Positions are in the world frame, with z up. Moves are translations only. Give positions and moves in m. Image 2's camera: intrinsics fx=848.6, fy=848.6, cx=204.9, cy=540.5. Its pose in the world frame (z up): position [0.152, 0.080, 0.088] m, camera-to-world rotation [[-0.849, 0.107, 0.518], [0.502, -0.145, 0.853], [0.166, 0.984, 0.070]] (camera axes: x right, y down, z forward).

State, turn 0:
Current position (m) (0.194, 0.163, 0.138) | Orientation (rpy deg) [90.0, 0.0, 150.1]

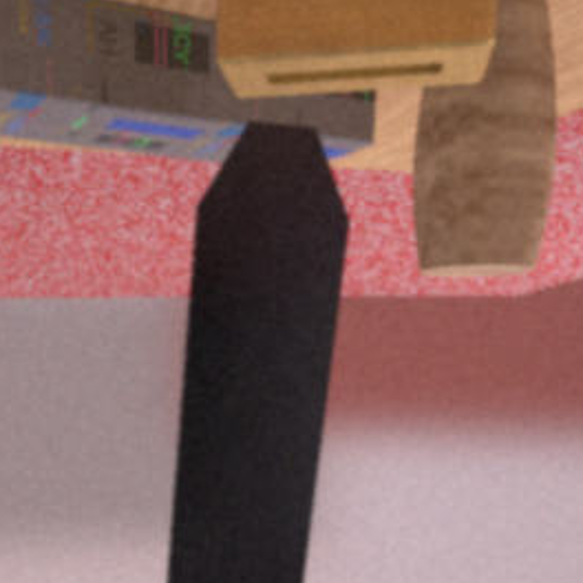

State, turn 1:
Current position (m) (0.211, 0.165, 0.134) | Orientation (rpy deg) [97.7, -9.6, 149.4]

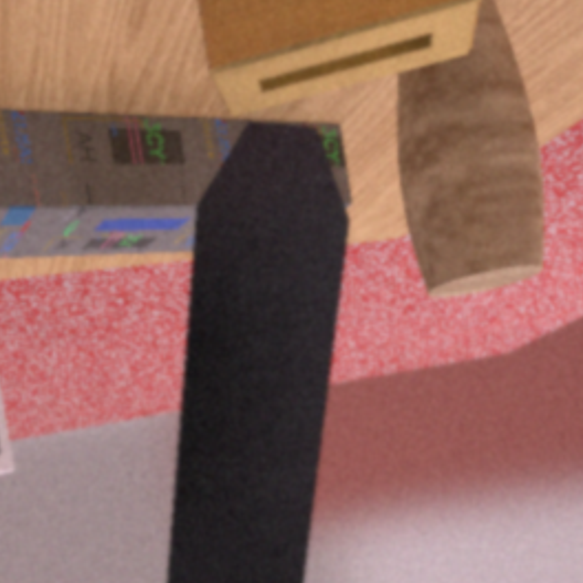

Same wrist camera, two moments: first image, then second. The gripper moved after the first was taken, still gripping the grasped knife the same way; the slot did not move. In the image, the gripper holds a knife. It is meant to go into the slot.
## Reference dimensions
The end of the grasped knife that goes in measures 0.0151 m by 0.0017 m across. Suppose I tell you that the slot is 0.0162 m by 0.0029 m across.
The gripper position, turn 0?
(0.194, 0.163, 0.138)
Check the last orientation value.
[97.7, -9.6, 149.4]
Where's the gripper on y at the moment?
0.165
